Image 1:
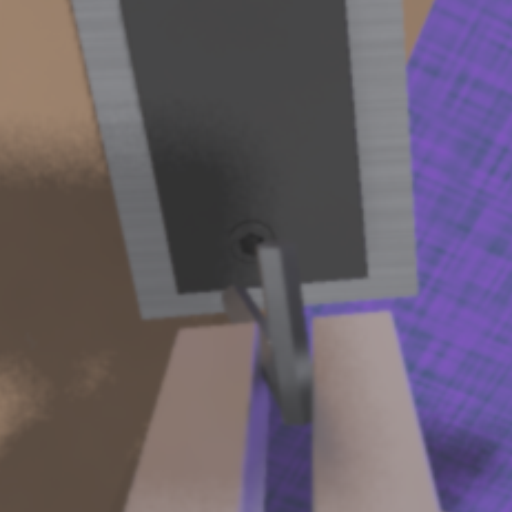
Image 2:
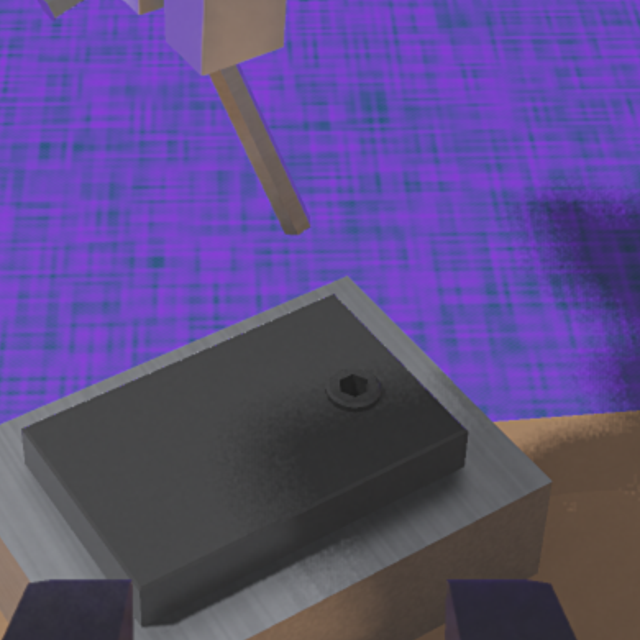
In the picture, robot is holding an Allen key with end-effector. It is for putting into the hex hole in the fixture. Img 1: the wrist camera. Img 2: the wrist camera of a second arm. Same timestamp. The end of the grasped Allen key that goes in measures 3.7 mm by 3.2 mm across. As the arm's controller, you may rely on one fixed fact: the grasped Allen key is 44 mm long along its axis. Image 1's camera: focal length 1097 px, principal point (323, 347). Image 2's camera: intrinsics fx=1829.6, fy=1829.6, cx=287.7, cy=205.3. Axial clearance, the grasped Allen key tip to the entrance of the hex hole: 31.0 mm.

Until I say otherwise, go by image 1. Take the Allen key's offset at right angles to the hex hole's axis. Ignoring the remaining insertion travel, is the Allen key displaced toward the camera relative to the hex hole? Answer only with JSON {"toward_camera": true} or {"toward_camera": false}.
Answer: {"toward_camera": true}
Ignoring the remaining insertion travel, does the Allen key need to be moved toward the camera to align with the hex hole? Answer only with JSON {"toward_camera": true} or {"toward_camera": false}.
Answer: {"toward_camera": false}
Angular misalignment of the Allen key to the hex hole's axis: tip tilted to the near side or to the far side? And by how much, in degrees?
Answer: Far side, 19 degrees
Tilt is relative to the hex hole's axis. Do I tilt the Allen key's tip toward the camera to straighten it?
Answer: Yes.
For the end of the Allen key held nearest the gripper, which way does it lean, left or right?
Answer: right
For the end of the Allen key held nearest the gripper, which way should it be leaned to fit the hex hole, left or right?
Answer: left
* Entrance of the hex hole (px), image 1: (252, 244)
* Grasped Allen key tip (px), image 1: (234, 298)
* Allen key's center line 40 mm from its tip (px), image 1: (293, 394)
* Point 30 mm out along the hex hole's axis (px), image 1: (242, 353)
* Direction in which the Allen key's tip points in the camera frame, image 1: [-0.22, -0.26, 0.94]
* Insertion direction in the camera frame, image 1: [-0.01, -0.56, 0.83]
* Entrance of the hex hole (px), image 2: (354, 385)
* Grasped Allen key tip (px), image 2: (298, 227)
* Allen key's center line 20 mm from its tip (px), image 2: (235, 94)
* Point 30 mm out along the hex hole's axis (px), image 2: (363, 208)
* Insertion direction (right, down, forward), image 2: [-0.01, 0.77, 0.64]
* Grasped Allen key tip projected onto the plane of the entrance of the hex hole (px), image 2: (294, 411)
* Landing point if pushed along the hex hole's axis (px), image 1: (246, 191)
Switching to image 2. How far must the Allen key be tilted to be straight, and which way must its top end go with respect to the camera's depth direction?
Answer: 2 degrees, top end toward the camera
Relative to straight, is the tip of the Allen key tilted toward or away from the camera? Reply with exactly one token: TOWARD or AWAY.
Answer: TOWARD
